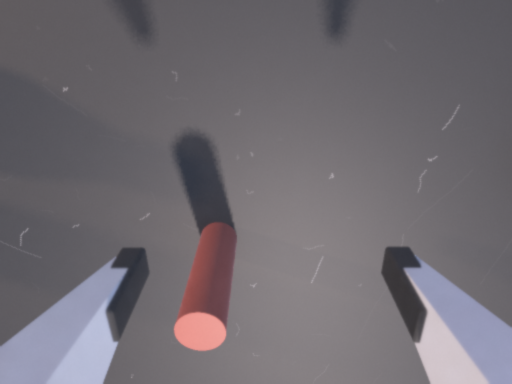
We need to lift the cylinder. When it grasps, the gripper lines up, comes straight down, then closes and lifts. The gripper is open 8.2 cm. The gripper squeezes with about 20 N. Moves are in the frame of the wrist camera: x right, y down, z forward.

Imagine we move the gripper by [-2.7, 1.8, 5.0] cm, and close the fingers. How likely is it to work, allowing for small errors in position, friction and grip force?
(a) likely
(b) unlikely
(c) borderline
c

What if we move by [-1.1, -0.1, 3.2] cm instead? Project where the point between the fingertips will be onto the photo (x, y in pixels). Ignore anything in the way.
[238, 243]

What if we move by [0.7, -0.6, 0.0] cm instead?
[285, 244]

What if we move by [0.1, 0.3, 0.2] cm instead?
[268, 268]

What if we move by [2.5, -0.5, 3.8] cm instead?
[317, 232]
